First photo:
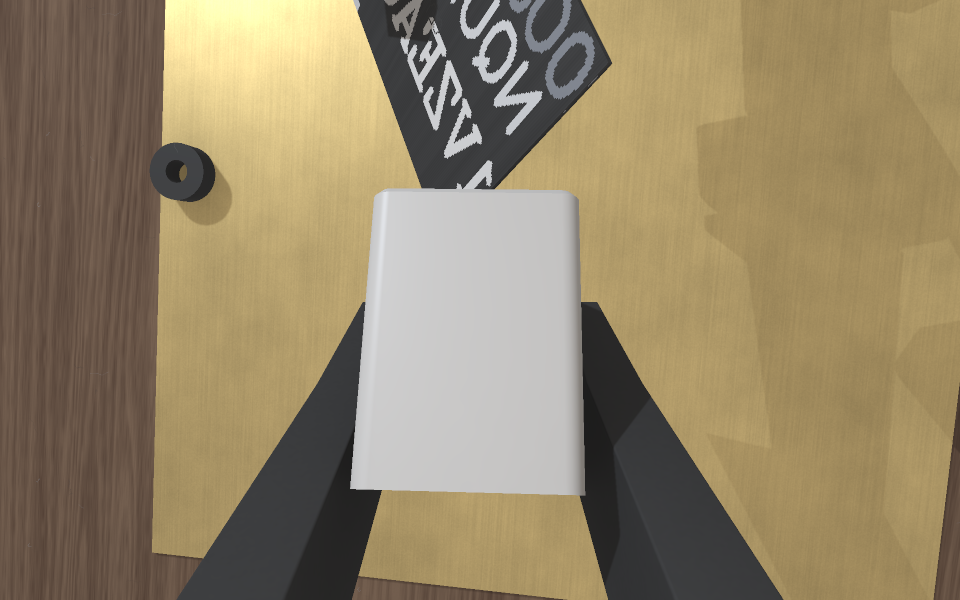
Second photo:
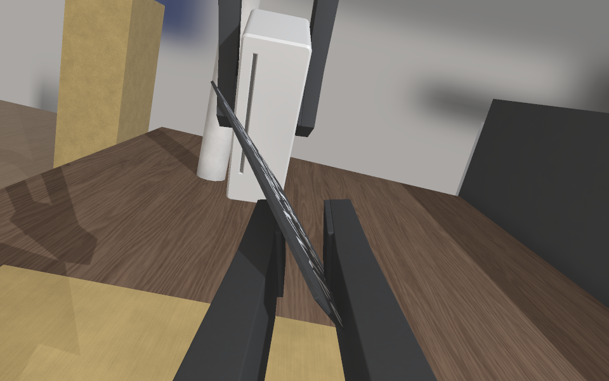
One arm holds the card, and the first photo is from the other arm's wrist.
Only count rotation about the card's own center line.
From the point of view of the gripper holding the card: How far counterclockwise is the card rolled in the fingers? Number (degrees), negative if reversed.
22
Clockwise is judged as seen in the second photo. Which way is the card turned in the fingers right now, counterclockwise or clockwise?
Counterclockwise
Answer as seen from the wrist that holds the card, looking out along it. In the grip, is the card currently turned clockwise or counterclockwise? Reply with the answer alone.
Counterclockwise
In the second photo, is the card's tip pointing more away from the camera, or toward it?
Away
